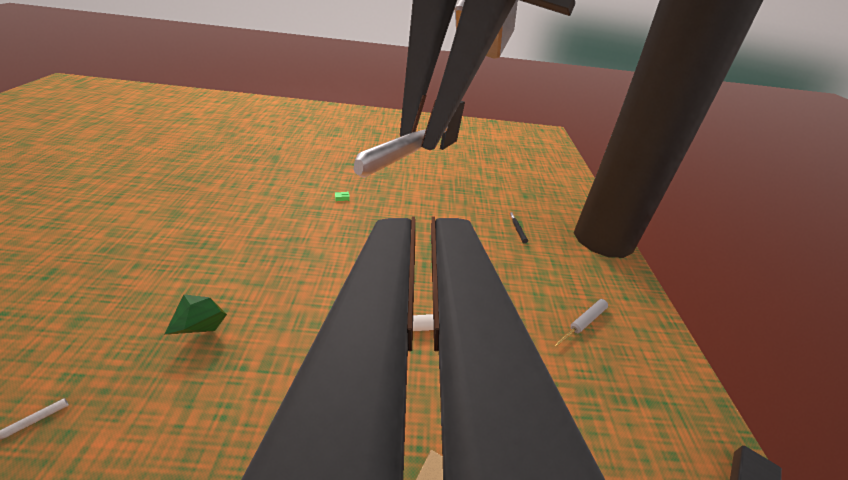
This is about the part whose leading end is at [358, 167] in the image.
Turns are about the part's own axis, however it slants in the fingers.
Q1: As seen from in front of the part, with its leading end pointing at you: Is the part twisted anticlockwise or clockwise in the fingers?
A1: anticlockwise
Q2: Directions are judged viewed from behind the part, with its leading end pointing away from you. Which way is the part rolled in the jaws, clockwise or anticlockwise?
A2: clockwise
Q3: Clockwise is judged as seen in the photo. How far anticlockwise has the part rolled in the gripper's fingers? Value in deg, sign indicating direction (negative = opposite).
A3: 8
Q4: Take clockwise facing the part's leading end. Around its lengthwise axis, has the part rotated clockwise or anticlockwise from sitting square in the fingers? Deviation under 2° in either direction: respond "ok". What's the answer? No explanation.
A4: anticlockwise
